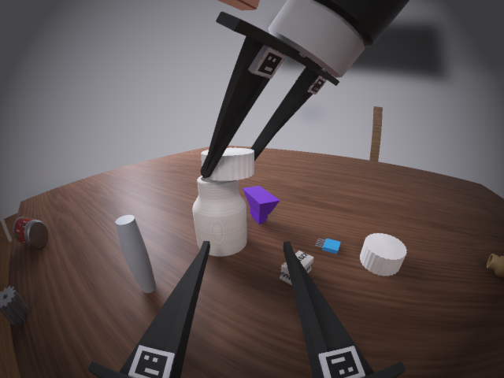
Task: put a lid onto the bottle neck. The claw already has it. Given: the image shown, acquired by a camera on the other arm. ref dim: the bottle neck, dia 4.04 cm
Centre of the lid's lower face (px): (228, 173)
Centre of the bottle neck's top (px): (217, 177)
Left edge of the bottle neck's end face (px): (198, 178)
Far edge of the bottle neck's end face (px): (217, 172)
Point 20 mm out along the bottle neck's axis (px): (216, 157)
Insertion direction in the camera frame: [0.00, 0.94, 0.33]
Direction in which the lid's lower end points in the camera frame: [0.00, 0.94, 0.33]
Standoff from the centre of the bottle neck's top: 6.4 mm
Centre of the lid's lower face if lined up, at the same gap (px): (217, 171)
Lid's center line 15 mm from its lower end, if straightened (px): (227, 157)
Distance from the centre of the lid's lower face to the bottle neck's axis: 14.3 mm
